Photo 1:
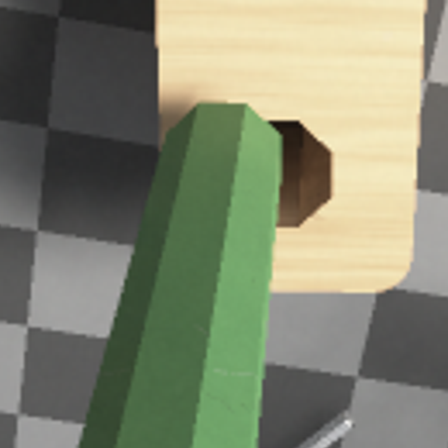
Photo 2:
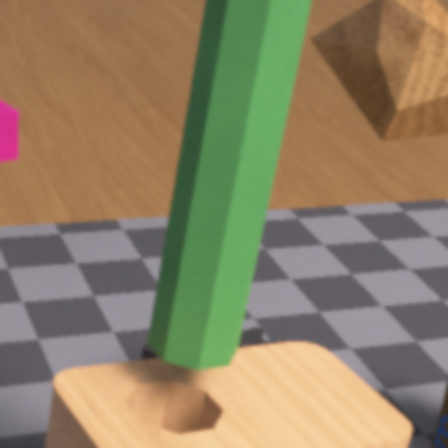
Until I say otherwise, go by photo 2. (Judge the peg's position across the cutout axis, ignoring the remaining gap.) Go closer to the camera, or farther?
Closer.
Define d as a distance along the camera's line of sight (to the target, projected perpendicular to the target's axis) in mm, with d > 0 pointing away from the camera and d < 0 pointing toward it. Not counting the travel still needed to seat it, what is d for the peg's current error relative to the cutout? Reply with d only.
8.7
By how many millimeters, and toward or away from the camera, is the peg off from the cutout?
8.7 mm away from the camera.
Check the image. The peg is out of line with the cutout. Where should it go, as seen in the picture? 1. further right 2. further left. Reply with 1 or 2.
2
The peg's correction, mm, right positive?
-1.1 mm
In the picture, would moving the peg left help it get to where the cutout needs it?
Yes
